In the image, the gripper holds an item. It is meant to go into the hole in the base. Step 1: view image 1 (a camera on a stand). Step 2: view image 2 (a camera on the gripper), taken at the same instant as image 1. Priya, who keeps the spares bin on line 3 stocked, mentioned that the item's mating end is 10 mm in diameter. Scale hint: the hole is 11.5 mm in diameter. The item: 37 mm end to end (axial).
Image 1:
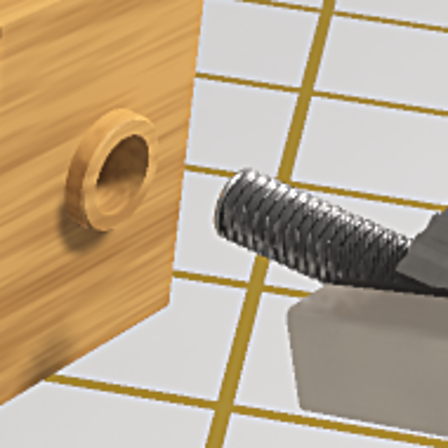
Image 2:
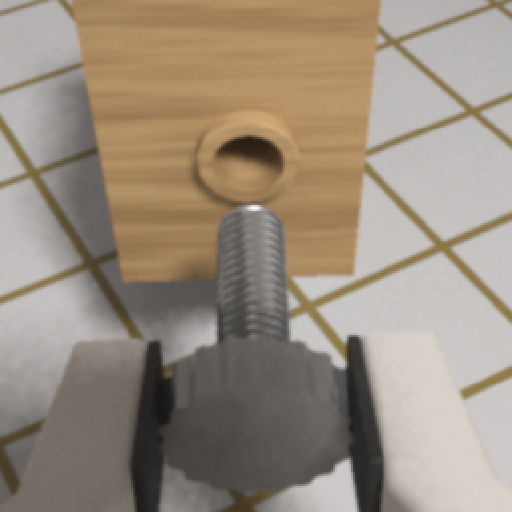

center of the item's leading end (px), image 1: (234, 202)
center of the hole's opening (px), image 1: (122, 175)
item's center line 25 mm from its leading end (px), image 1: (397, 275)
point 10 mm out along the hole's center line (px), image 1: (182, 202)
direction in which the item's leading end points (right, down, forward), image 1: [-0.78, -0.39, 0.49]
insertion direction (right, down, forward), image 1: [-0.78, -0.39, 0.49]
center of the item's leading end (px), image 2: (250, 228)
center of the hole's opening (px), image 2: (248, 164)
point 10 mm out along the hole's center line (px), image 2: (249, 208)
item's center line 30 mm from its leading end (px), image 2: (255, 396)
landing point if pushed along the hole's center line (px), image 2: (248, 148)
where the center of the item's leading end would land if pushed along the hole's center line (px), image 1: (124, 153)

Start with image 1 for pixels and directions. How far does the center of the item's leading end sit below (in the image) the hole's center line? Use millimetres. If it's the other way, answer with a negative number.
-2.8

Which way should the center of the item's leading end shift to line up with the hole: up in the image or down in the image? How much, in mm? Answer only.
down, 2.8 mm

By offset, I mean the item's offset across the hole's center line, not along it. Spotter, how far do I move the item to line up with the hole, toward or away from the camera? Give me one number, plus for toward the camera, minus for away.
-1.8 mm

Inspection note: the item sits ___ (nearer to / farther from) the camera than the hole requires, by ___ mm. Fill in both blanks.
Nearer to, 1.8 mm
